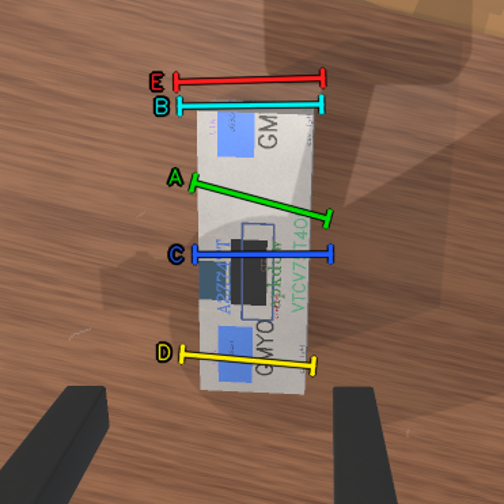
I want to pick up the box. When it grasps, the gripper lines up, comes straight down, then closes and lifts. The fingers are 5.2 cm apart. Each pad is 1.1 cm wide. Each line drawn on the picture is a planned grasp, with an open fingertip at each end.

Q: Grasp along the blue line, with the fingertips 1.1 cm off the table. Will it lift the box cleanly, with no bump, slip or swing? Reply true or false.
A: true
